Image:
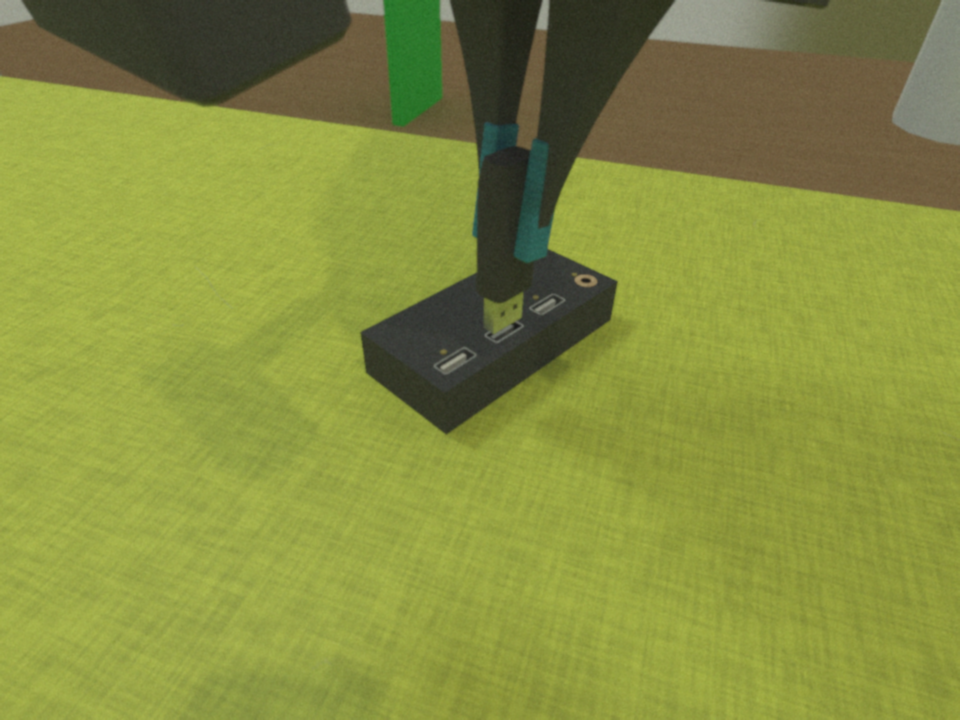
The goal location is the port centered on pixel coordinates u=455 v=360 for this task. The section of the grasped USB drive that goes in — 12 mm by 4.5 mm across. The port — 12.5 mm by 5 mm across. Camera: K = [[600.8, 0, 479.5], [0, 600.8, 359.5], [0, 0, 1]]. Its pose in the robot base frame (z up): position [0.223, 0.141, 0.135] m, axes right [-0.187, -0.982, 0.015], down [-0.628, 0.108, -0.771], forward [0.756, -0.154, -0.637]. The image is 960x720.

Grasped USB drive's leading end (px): x=502, y=322
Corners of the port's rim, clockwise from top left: x=434, y=365, x=464, y=347, x=475, y=355, x=445, y=373
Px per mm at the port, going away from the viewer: 2.1
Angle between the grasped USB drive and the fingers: 8.4°
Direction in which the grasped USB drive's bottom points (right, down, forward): [-0.02, 0.77, 0.64]
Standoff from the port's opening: 12.3 mm
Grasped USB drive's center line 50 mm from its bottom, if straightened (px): x=510, y=156
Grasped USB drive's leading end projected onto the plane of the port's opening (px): x=501, y=355
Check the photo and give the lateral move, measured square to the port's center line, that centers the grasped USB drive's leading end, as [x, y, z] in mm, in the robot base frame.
[-0.1, 14.3, 0.0]
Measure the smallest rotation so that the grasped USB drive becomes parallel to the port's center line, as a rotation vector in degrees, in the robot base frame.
[0, 0, 0]
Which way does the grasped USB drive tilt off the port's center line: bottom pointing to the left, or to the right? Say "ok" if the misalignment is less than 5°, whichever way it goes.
ok
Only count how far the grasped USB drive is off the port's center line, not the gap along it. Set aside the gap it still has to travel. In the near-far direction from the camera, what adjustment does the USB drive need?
Move it nearer the camera.
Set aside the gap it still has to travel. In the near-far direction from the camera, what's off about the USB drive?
It's too far from the camera.
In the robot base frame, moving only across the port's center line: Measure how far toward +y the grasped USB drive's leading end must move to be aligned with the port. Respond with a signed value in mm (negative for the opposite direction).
14.3
